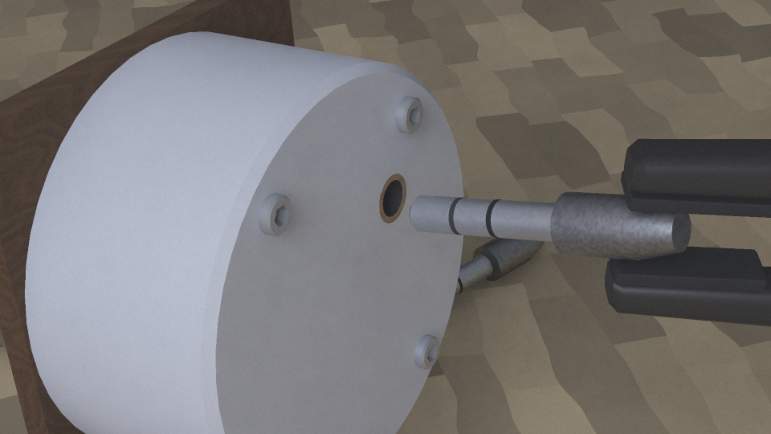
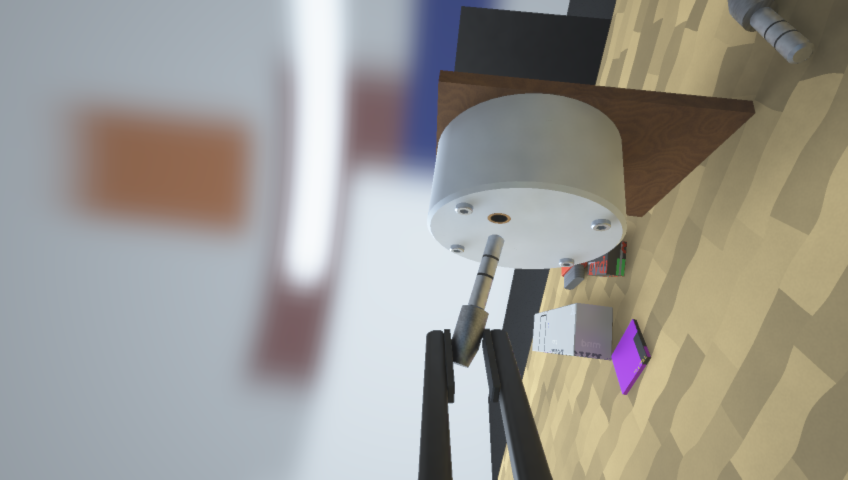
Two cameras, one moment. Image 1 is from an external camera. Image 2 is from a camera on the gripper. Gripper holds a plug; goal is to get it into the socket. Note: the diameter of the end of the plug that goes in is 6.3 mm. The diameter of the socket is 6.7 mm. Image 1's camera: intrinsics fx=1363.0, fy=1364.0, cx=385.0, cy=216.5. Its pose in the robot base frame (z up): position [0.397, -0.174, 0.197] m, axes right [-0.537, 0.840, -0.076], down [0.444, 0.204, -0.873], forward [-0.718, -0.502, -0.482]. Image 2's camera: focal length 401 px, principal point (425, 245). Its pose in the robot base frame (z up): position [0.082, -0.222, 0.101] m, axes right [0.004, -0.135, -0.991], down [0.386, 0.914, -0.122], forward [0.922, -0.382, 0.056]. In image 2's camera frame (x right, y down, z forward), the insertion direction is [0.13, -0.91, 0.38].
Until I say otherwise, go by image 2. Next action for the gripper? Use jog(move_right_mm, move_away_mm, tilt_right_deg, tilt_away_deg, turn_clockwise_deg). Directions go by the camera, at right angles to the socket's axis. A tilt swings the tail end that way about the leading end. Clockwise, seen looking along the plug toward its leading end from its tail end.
jog(0.3, -2.7, 11, -1, 0)
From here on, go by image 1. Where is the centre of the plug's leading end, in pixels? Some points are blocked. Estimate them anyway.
(416, 213)
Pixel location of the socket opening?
(392, 198)
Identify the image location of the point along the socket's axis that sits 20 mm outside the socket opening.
(491, 221)
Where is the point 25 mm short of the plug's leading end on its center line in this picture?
(540, 221)
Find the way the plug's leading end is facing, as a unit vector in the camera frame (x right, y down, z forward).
[-0.79, -0.05, 0.61]
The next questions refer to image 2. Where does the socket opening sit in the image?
(499, 218)
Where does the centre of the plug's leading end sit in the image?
(496, 236)
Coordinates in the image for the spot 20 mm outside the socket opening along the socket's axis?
(495, 266)
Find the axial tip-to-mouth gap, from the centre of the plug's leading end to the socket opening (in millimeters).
7 mm
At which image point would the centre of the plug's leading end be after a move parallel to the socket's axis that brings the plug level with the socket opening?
(498, 221)
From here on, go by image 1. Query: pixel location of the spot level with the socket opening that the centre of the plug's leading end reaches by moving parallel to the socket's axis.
(384, 205)
